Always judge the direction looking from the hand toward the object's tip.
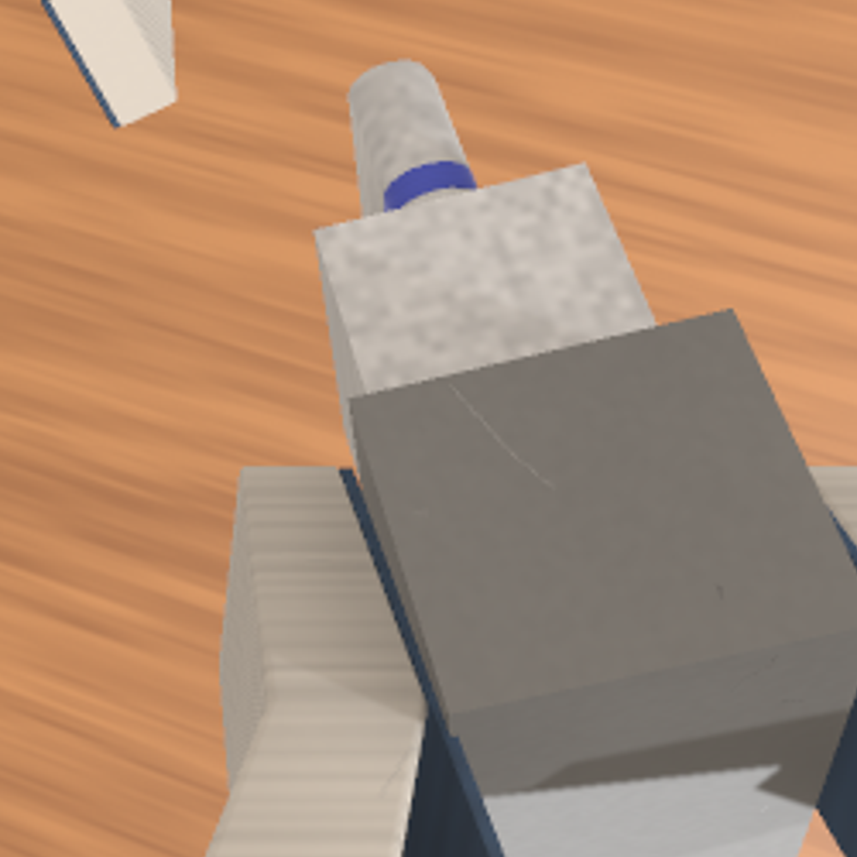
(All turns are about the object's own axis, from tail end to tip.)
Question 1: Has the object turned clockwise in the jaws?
no
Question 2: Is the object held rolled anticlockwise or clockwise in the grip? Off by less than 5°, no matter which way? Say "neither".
anticlockwise
